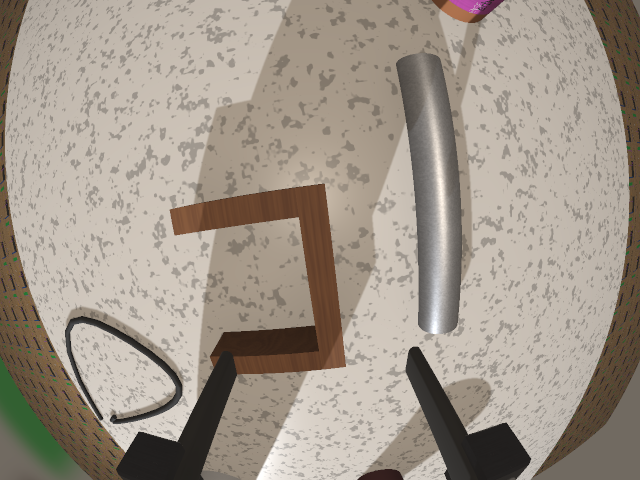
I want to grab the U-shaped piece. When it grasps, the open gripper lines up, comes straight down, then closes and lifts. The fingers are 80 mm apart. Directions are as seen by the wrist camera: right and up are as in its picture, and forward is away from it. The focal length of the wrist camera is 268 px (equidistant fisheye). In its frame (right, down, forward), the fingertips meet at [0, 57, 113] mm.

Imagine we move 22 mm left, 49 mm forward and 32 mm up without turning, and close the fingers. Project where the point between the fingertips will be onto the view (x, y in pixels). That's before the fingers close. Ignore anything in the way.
[285, 280]

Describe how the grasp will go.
It slips out as the fingers close.

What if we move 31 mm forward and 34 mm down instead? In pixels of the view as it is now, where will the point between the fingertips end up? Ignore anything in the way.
[320, 391]

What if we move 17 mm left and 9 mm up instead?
[283, 347]
